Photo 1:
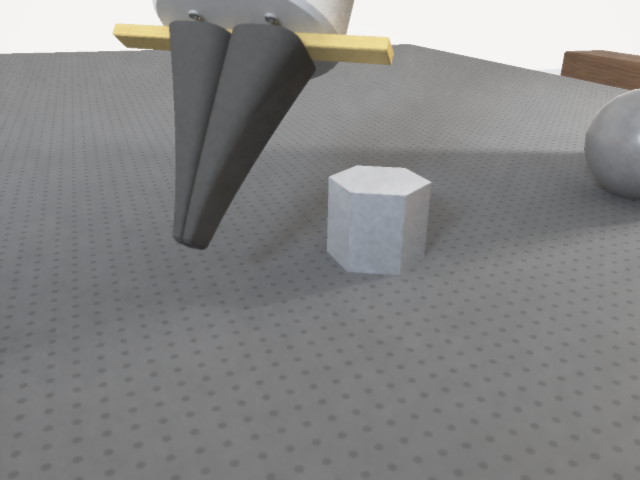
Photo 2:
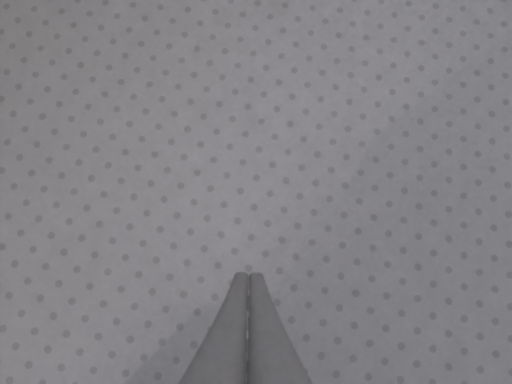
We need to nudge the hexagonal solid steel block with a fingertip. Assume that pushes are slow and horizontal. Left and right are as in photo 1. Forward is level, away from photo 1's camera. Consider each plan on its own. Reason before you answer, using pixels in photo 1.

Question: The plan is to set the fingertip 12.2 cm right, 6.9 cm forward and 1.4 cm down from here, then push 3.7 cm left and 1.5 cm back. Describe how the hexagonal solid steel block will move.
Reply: Center of mass: [377, 218]
Path: [459, 217] to [390, 227]
Looking along the push, its line passes 0.5 cm left of the center of mass.
Pushing on the left turns it clockwise.
Answer: It slides, and turns clockwise by about 20° (seen from above).

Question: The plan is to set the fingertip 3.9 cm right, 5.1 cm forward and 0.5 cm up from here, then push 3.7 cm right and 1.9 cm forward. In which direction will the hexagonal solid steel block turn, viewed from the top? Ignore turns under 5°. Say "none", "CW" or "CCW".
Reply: Center of mass: [377, 218]
Path: [294, 192] to [370, 181]
Looking along the push, its line passes 1.3 cm left of the center of mass.
Pushing on the left turns it clockwise.
Answer: CW

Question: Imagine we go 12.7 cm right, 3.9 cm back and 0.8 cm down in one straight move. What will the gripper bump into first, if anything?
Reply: Path of the gripper's tip: [189, 245] to [541, 320]
Height above the table: 3.0 cm to 2.1 cm
Nothing is in the way.
Answer: Nothing
